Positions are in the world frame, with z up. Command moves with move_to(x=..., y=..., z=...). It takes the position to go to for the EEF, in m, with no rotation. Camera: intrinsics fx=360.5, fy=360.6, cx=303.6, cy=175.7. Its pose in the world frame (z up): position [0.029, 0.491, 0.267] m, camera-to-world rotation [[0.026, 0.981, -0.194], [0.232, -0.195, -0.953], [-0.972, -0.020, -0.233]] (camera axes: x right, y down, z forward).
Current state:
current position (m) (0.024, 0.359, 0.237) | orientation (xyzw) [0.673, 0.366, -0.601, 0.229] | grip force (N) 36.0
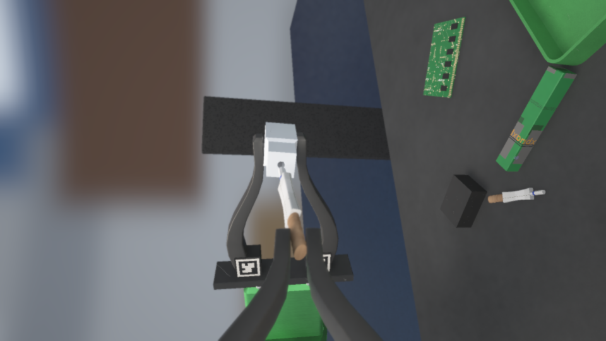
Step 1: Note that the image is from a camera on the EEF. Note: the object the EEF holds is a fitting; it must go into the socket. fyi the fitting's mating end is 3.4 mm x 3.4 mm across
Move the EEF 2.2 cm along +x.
move_to(x=0.046, y=0.359, z=0.237)
